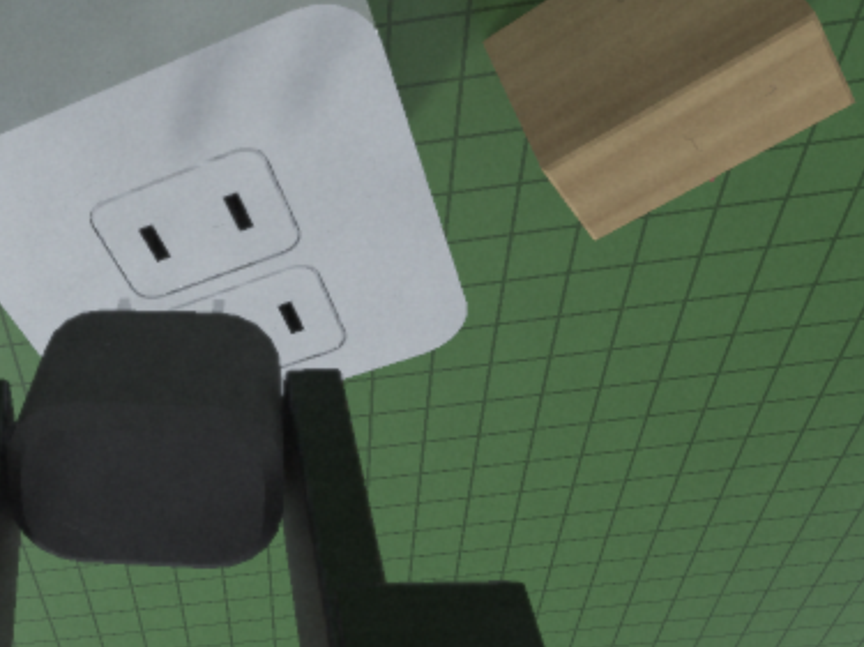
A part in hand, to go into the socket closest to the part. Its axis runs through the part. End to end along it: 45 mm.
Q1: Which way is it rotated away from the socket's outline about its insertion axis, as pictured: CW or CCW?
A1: CW

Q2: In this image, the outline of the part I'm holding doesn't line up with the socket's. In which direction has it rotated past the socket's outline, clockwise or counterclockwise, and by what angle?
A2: Clockwise, 22°.

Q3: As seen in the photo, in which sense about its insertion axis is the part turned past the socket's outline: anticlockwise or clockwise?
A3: clockwise

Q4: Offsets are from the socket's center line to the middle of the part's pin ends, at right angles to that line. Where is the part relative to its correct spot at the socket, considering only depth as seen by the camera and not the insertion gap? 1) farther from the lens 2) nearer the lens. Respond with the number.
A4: 1

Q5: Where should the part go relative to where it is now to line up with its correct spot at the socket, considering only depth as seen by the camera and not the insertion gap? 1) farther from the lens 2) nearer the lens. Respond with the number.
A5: 2

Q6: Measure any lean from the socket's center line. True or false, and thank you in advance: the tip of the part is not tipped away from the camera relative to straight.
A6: False

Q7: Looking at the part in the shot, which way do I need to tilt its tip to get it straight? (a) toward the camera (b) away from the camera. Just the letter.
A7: a

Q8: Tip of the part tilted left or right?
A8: Right

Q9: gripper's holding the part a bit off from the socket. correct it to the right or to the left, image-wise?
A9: to the right

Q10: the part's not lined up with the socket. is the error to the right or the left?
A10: to the left
